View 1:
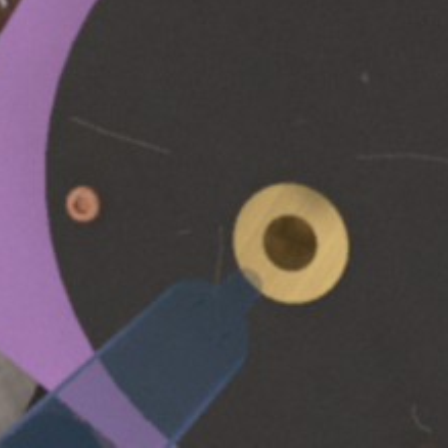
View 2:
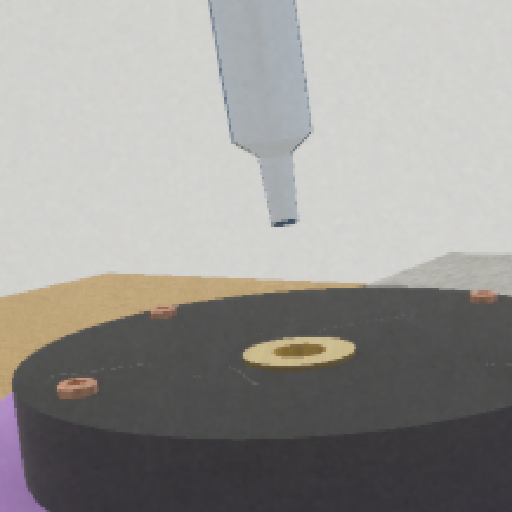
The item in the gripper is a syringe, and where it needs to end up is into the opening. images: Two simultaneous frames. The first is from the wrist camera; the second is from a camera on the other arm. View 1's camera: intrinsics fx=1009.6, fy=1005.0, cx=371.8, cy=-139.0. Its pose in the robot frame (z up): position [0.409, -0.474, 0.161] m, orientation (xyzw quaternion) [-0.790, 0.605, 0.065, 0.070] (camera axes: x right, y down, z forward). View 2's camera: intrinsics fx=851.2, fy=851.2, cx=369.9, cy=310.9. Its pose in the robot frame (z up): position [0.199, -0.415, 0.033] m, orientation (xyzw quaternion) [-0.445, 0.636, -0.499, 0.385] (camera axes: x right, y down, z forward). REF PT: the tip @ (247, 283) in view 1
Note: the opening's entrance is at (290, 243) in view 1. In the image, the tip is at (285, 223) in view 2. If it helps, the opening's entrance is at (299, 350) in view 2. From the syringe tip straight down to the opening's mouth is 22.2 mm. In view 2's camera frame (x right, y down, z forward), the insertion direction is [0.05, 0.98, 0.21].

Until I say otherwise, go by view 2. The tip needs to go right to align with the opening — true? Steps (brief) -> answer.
Tip at (285, 223), opening at (299, 350)
Gap along the axis ≈ 22.2 mm
Pushed straight in, it lands at (293, 348)
Its miss has a component of 5.5 px left
Scale that way ≈ 5.73 px/mm
Offset = 5.5 / 5.73 = 1.0 mm
=> yes
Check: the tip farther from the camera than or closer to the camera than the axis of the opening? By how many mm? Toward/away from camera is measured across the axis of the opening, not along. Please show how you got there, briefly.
View 2: tip at (285, 223), opening at (299, 350)
View 1: tip at (247, 283), opening at (290, 243)
Let g be the gap along the axis, d the offset away from view 2's camera, and s the offset to the right in view 2
s ≈ -1.0 mm
In view 2 it looks 21.8 mm out along the axis: 0.97 g + 0.25 d = 21.8
In view 1 it looks 8.0 mm out along the axis: 0.41 g - 0.9 d - 0.16 s = 8.0
Solving: g = 22.1 mm, d = 1.4 mm
=> 1.4 mm farther
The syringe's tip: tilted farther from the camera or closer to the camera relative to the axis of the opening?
farther
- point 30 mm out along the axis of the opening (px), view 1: (231, 317)
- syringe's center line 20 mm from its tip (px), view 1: (181, 350)
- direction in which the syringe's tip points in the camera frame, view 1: [0.30, -0.02, 0.95]
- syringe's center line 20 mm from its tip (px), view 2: (267, 103)
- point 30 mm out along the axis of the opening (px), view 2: (287, 176)
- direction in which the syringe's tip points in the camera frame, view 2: [0.11, 0.94, 0.31]
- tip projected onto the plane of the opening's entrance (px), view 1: (288, 232)
